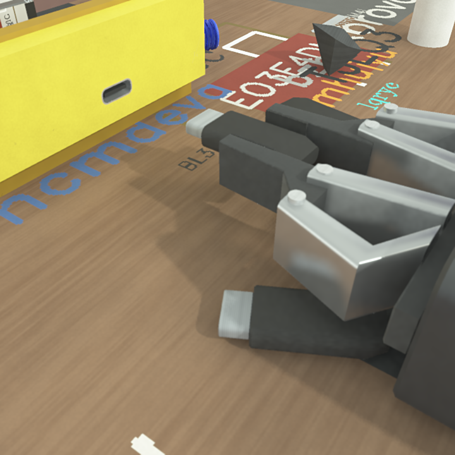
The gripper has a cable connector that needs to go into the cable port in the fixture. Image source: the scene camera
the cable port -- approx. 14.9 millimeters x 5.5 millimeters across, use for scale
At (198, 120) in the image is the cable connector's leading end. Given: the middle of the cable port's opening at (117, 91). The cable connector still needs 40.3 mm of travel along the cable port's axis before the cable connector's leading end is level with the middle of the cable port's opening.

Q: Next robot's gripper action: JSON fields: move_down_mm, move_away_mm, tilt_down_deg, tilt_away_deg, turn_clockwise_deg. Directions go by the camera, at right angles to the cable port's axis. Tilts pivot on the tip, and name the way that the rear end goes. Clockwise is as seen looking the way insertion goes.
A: {"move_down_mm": 0.2, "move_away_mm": 0.0, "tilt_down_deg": 0, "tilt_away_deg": 0, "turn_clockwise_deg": 0}
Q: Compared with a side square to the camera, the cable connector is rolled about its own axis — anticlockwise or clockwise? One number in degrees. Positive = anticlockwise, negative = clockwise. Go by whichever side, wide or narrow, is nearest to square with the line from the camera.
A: 34.6
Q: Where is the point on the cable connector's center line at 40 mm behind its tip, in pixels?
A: (296, 157)
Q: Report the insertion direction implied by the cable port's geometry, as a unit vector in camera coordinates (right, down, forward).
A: [-0.81, -0.39, 0.45]
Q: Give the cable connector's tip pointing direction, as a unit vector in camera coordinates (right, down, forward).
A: [-0.81, -0.39, 0.45]
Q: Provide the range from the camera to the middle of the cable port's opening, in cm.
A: 20.5 cm
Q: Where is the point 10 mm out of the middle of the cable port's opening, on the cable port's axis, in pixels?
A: (135, 98)
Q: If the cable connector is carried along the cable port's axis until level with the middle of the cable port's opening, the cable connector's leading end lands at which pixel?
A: (117, 90)
